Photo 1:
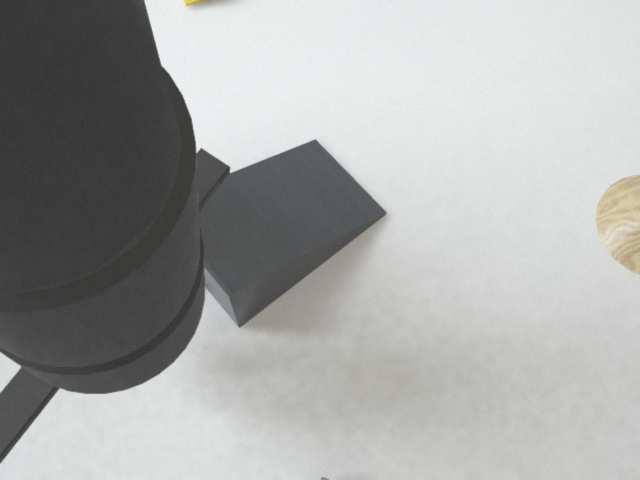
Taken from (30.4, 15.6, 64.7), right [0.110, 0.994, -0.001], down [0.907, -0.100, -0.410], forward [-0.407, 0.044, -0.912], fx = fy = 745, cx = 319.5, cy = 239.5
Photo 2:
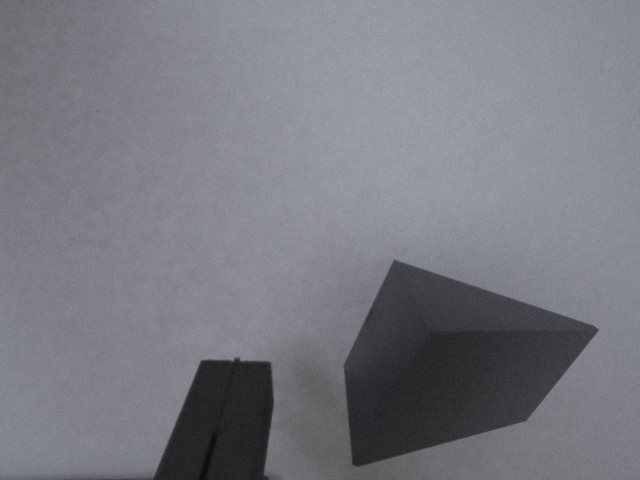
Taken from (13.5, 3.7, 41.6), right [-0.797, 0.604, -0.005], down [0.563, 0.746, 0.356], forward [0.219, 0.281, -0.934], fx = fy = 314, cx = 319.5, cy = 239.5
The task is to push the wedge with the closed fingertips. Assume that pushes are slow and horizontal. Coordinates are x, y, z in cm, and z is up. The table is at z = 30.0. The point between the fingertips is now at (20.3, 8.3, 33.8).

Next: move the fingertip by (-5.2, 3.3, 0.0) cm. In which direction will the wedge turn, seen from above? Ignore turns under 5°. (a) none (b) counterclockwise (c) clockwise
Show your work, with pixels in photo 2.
The push goes from (240, 378) to (434, 366).
In photo 2, it goes mostly right.
The center of mass is at (450, 362). Projected to the push's height, it's at (475, 410).
The push's line passes above the center of mass.
Pushing right, above the center of mass, turns it clockwise.
Answer: c
